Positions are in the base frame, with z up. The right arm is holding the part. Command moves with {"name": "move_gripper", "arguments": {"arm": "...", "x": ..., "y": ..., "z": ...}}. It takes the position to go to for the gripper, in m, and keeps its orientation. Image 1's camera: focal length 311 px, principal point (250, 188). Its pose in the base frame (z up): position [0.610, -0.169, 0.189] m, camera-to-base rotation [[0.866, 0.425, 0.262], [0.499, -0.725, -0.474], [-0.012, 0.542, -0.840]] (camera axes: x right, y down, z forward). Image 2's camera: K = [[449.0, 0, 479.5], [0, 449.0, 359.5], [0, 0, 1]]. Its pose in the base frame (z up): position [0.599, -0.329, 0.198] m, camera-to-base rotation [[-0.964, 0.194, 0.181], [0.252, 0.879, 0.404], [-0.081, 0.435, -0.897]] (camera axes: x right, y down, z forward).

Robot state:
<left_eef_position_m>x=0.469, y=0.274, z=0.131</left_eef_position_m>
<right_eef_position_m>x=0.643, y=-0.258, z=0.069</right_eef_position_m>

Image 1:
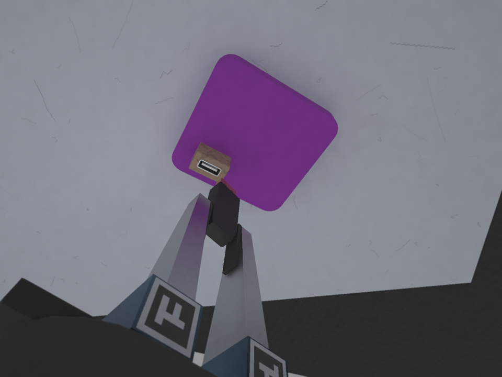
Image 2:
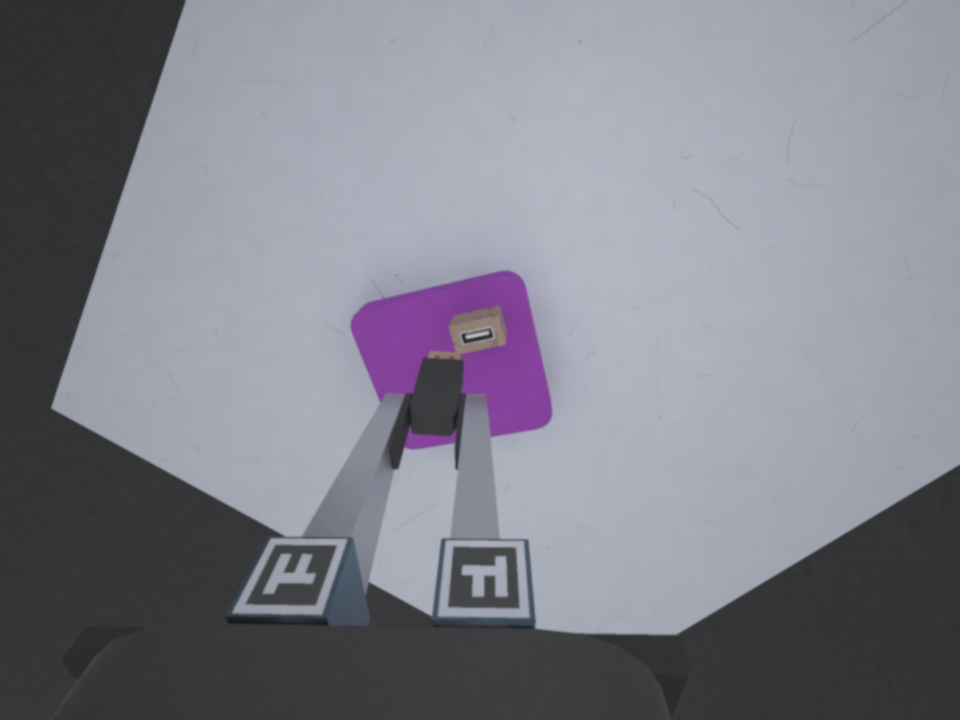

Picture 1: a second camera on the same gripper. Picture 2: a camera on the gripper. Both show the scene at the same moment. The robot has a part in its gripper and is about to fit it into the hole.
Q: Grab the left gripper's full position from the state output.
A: x=0.469, y=0.274, z=0.131

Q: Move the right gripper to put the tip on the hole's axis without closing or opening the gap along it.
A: {"name": "move_gripper", "arguments": {"arm": "right", "x": 0.631, "y": -0.259, "z": 0.069}}

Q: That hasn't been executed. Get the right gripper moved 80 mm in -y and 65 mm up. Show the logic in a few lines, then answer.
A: Now at x=0.643, y=-0.258, z=0.069
Move by x=0.000, y=-0.080, z=0.065
x: 0.643 + 0.000 = 0.643
y: -0.258 - 0.080 = -0.338
z: 0.069 + 0.065 = 0.134
So: {"name": "move_gripper", "arguments": {"arm": "right", "x": 0.643, "y": -0.338, "z": 0.134}}
